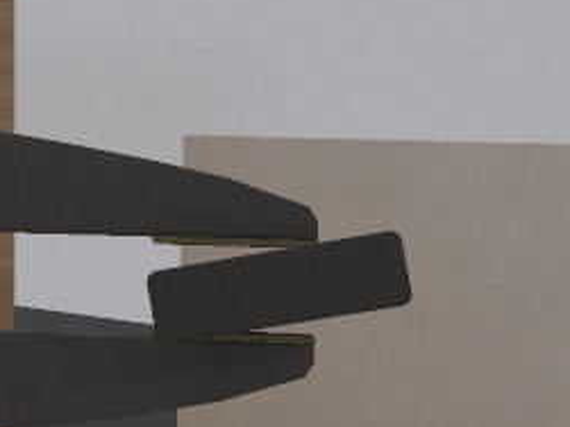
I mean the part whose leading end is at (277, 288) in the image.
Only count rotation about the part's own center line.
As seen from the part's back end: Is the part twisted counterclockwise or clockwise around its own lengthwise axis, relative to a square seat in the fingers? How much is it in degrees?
11° clockwise

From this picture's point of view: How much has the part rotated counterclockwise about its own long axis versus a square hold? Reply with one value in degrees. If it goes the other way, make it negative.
11

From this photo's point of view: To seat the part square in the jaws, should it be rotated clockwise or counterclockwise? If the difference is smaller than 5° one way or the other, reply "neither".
clockwise
